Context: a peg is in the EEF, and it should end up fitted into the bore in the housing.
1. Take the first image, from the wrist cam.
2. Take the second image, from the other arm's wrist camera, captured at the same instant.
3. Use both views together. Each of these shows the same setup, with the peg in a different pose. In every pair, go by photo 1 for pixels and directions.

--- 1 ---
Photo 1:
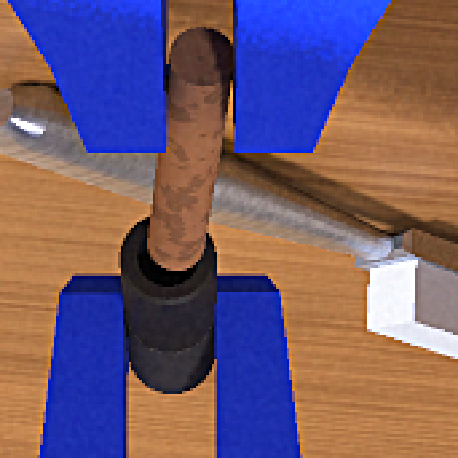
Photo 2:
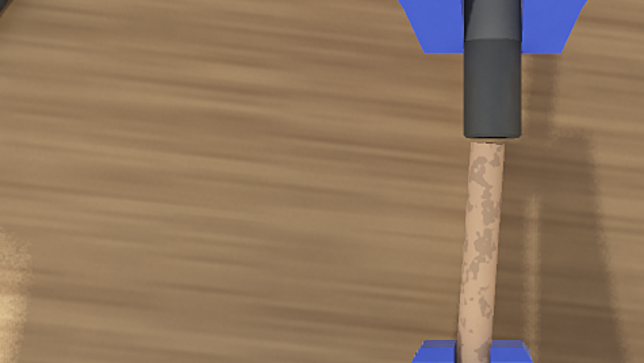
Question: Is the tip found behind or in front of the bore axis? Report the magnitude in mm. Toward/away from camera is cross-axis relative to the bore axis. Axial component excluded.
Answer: behind, 0.9 mm
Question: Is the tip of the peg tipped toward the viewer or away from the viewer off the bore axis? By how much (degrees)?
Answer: toward, 3.4°
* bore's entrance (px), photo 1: [167, 256]
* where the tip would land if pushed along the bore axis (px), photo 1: [176, 246]

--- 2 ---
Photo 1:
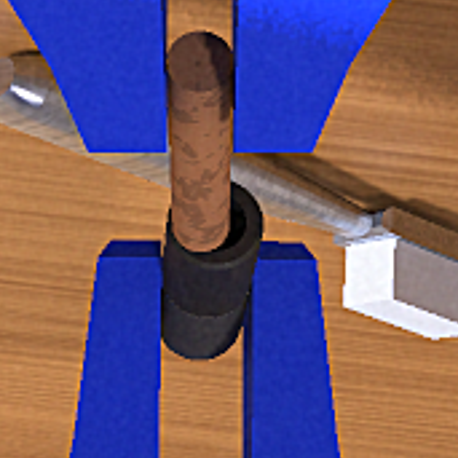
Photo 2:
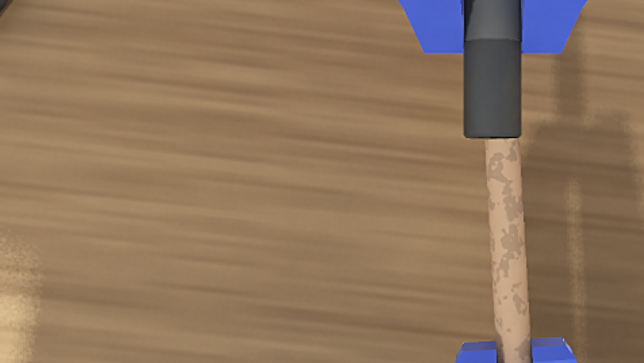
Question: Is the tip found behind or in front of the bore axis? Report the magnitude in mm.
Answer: in front, 0.6 mm
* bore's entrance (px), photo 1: [215, 221]
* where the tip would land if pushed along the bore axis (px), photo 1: [200, 226]

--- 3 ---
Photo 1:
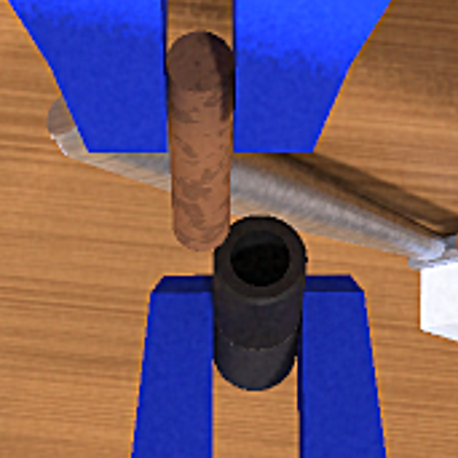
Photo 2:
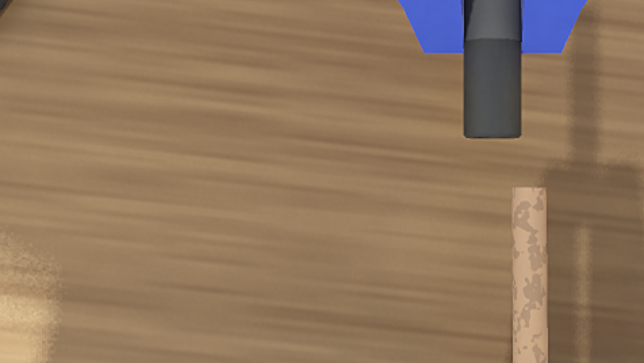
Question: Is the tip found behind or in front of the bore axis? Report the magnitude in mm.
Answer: behind, 0.4 mm
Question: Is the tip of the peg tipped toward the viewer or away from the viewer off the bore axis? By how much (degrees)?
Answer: away, 0.1°
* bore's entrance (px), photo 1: [260, 258]
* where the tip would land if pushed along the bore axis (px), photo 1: [201, 252]

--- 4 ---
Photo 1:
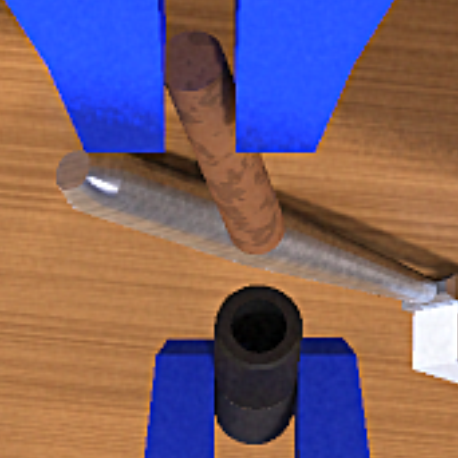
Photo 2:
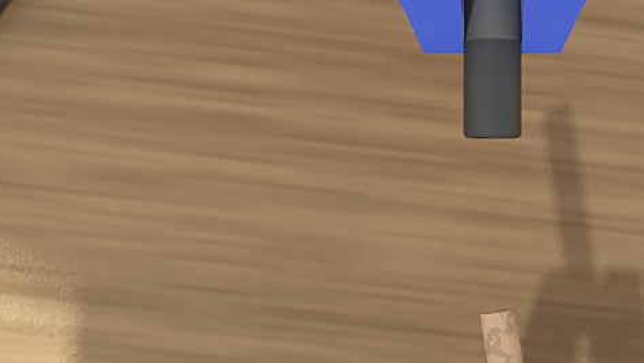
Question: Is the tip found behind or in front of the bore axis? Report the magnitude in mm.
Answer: behind, 1.0 mm
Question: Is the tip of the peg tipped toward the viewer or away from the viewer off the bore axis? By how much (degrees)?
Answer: toward, 0.2°
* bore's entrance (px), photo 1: [258, 325]
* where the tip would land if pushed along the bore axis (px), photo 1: [251, 316]

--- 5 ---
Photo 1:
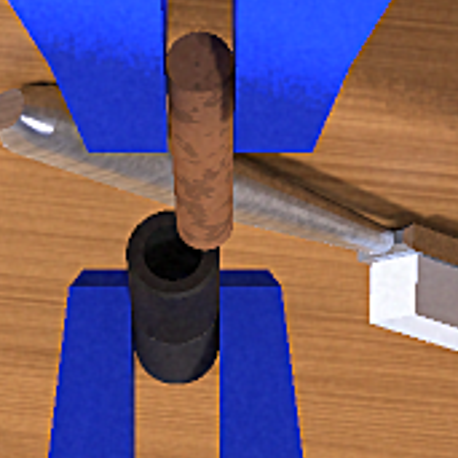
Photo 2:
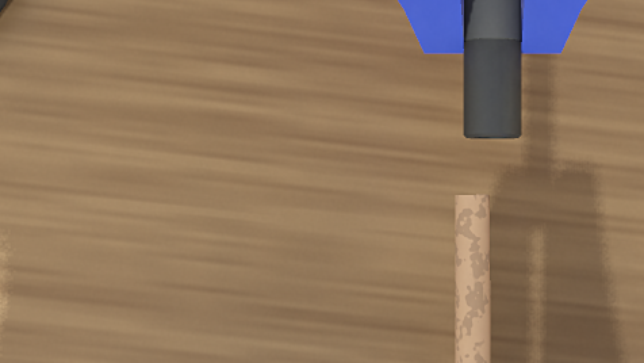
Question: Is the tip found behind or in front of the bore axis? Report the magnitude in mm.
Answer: in front, 0.3 mm
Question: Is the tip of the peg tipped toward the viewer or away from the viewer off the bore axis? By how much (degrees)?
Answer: away, 0.3°
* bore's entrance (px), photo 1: [172, 252]
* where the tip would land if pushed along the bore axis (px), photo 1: [205, 254]

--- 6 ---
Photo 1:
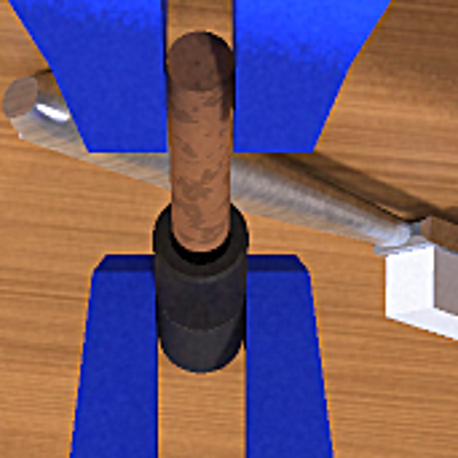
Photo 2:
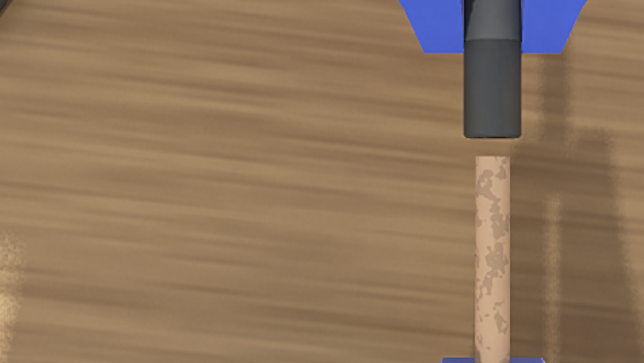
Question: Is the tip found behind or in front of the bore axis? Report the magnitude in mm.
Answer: 0.0 mm
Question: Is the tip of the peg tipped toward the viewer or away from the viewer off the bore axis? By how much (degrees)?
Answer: 0.0°
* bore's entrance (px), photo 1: [200, 235]
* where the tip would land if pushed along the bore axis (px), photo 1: [200, 235]
